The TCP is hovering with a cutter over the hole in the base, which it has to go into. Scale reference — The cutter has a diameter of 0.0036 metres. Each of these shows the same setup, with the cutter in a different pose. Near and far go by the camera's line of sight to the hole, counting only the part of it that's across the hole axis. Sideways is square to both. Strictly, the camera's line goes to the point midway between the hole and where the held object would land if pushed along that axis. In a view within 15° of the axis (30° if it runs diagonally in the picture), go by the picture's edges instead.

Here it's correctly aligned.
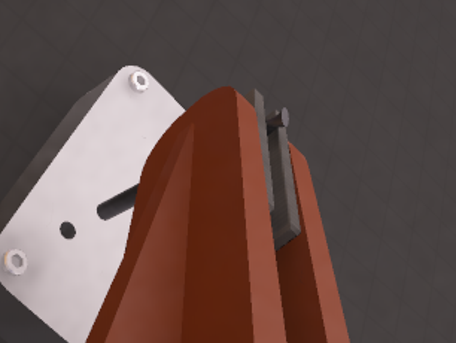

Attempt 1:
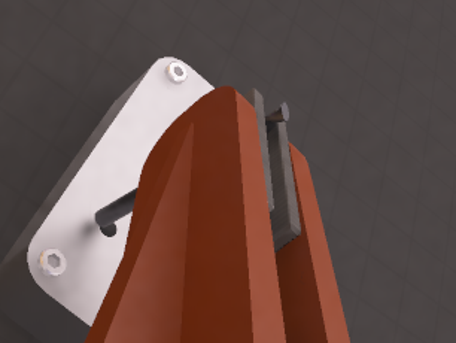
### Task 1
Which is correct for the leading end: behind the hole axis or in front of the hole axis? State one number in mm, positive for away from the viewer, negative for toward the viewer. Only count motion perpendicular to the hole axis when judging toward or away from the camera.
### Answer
-2

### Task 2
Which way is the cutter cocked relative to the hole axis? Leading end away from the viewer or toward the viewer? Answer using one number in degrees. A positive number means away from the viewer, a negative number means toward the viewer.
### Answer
-5

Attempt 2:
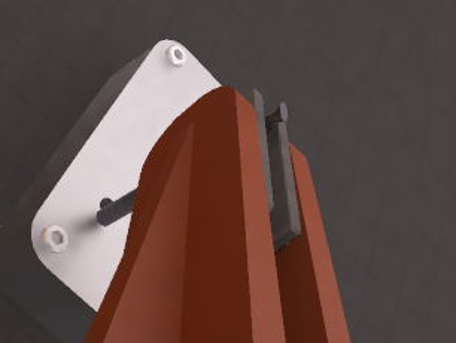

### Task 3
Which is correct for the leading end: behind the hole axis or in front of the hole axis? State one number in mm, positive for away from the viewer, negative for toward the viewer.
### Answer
-3

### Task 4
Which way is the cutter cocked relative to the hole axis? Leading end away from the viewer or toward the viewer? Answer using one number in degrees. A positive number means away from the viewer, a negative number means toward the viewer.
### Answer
-1
